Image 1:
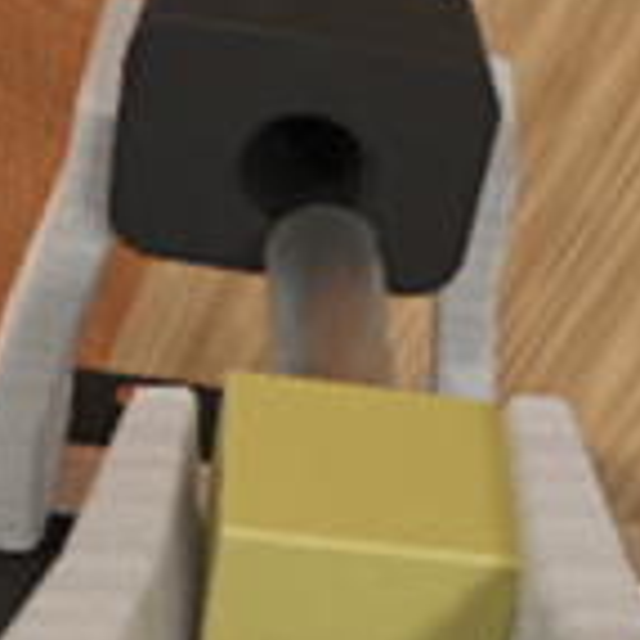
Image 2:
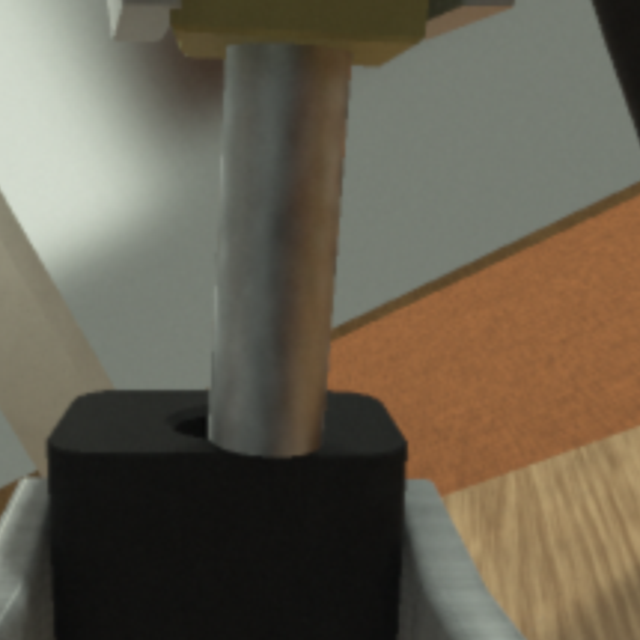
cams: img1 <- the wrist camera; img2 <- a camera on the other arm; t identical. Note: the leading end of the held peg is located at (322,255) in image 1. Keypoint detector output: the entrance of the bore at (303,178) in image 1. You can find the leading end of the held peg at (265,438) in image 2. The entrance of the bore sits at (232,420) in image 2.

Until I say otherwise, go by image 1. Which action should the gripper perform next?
Swing the held peg's rear end 2° left, pivoting on its tip. Move the held peg 2.2 mm left and 8.7 mm toward the camera. Then slide it straight in.
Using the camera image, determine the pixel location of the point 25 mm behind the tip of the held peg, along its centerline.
(332,393)
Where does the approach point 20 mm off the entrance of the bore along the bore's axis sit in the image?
(299,275)
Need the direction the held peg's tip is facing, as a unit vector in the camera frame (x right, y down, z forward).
[-0.04, -0.50, 0.86]
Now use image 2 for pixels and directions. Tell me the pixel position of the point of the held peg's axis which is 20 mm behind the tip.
(277,246)
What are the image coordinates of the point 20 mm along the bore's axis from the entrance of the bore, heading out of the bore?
(233,243)
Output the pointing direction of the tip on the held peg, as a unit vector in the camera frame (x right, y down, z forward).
[-0.05, 0.97, 0.24]
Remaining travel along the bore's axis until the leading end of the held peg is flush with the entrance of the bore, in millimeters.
0.4 mm
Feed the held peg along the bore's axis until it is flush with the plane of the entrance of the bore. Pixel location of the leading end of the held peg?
(265,442)
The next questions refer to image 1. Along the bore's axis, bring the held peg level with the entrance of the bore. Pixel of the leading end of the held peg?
(322,253)
